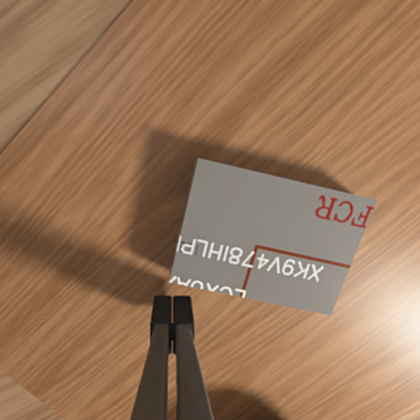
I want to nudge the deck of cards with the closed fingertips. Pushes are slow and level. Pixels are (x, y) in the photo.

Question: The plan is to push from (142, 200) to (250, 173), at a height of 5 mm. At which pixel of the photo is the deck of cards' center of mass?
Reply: (264, 238)

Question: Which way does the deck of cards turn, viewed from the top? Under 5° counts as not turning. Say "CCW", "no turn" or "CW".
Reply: CW
